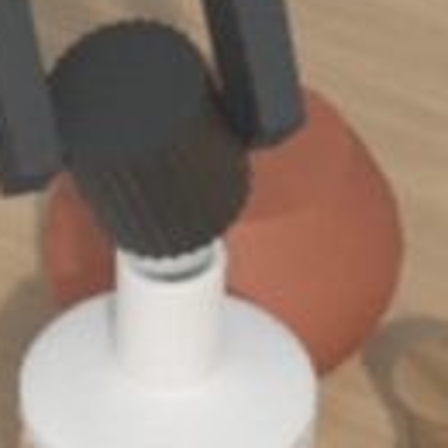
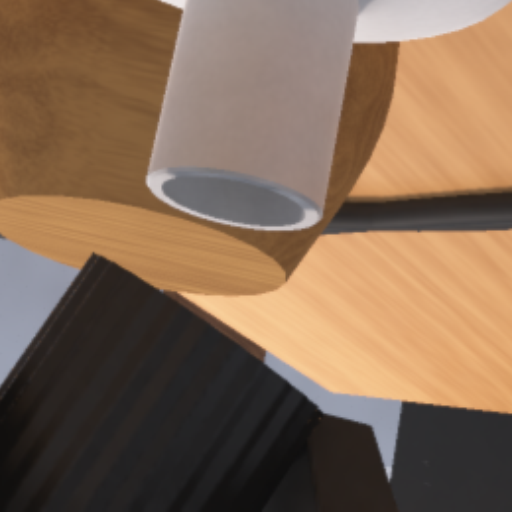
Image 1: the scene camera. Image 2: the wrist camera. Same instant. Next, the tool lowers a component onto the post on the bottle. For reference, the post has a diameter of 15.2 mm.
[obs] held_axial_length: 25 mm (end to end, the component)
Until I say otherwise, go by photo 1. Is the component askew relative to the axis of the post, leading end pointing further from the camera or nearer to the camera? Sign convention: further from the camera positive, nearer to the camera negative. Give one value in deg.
+18
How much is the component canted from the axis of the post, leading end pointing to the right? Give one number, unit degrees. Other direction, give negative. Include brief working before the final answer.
Leading end at (171, 188)
20 mm back along its center line: (132, 110)
If it were straight, that would be at (175, 73)
The difference has a component of 41.4 px to the left
At about 7.51 px/mm, that's 41.4 / 7.51 = 5.5 mm
Its tail end leans asin(5.5 / 20) = 16° that way, so its leading end points to the right
Answer: +16
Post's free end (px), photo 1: (171, 252)
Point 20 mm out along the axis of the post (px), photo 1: (174, 141)
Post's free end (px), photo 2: (233, 202)
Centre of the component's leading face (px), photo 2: (206, 333)
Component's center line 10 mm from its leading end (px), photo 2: (137, 434)
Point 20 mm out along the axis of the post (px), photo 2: (186, 434)
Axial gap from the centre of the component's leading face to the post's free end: 11.6 mm
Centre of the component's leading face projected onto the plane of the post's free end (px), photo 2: (232, 201)
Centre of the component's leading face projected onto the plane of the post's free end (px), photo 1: (170, 252)
